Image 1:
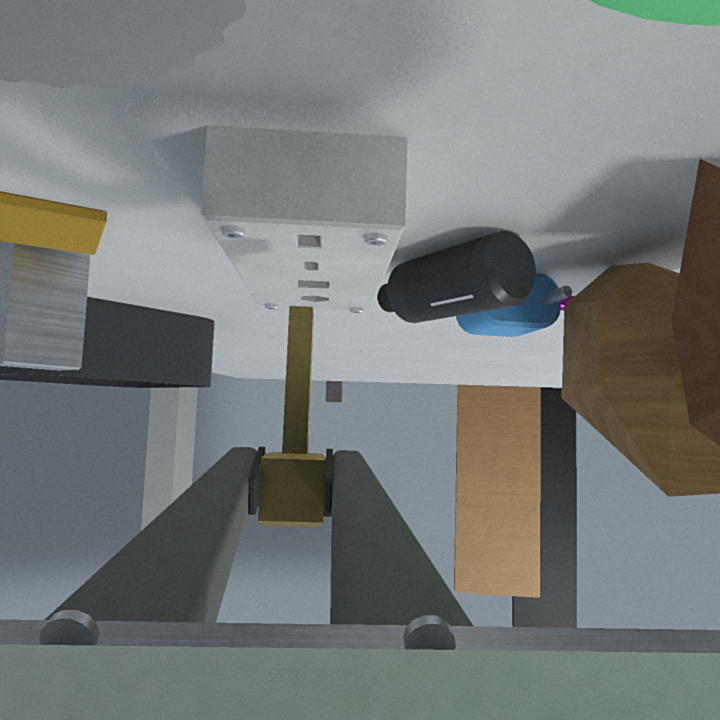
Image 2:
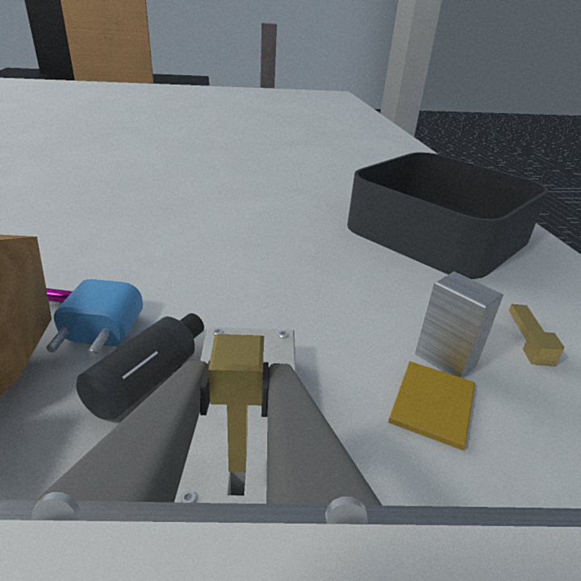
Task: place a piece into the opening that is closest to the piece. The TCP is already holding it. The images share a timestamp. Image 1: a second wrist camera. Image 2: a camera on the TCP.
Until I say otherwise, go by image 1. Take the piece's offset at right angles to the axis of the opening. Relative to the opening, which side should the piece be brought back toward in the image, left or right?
Right

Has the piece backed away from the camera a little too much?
No

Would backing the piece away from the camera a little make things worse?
No

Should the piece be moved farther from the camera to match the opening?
Yes

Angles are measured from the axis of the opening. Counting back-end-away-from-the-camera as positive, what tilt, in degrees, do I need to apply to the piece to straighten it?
2.3 degrees

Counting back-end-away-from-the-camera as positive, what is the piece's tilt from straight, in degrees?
-2.3 degrees

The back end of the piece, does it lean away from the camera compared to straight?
No
